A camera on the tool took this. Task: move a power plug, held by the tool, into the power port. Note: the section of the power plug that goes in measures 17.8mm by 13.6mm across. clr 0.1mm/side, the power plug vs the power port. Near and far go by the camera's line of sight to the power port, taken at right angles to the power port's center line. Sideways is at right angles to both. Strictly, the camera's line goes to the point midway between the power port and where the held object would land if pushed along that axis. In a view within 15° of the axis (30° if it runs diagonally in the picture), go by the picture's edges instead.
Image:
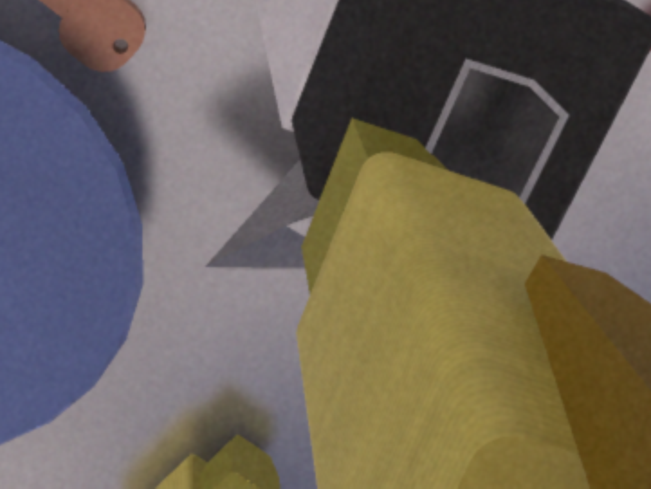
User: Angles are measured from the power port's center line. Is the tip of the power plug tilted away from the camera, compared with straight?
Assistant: Yes
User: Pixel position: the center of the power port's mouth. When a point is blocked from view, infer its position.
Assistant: (491, 142)
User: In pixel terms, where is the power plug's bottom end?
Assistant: (378, 200)
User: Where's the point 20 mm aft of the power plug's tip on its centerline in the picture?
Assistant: (418, 303)
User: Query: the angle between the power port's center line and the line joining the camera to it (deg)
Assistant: 34
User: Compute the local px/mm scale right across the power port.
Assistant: 7.7
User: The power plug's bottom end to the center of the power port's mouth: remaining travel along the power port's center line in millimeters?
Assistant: 10.3 mm
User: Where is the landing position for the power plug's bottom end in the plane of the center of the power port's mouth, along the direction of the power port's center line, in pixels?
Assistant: (361, 156)
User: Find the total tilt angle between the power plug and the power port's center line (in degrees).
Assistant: 5
